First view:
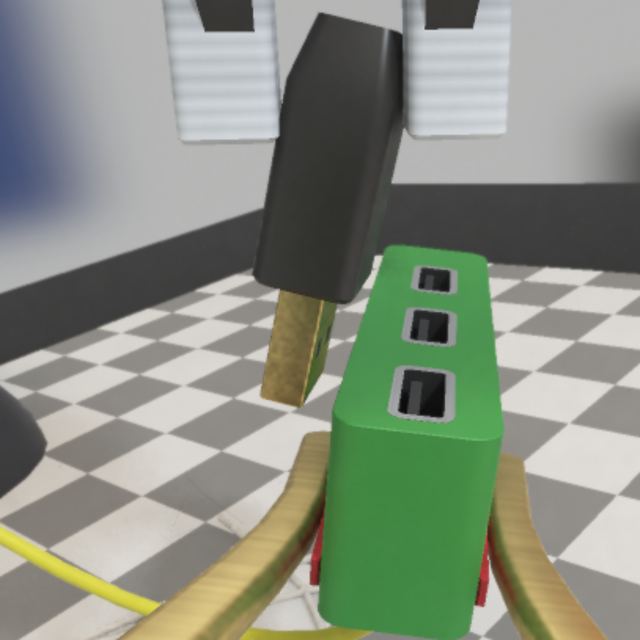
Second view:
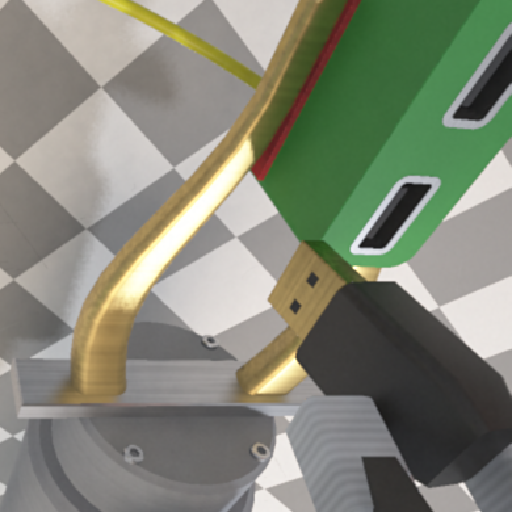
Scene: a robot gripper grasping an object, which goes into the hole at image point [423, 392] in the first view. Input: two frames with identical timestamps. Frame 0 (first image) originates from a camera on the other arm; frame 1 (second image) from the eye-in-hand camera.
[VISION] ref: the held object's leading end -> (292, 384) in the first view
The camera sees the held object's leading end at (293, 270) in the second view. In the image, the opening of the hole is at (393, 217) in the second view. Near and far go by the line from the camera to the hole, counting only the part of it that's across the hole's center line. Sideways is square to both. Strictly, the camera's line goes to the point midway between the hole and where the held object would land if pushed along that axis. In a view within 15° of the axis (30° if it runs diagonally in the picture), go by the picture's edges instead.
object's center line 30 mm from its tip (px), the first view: (350, 100)
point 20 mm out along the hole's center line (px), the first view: (443, 227)
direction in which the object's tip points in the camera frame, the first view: [-0.22, 0.92, 0.33]
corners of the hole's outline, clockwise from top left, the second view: (403, 182), (434, 184), (384, 249), (356, 248)
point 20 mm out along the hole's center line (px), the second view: (474, 307)
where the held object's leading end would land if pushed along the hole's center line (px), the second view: (285, 257)
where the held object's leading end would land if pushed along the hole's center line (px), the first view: (291, 411)
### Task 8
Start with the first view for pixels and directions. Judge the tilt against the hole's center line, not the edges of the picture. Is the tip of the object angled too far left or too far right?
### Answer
Too far left
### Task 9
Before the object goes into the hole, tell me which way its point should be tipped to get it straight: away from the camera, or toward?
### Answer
Away
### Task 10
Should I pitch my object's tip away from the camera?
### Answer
Yes.
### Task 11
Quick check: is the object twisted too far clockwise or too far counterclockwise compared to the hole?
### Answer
clockwise
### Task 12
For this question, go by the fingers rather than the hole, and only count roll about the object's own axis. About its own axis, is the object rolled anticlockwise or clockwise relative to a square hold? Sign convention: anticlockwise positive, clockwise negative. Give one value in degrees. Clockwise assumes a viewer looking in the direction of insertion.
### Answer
-10
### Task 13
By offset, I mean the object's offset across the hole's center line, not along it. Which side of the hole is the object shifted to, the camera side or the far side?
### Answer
The camera side, 7.9 mm.
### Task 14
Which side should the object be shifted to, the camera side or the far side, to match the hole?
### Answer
The far side, 7.9 mm.
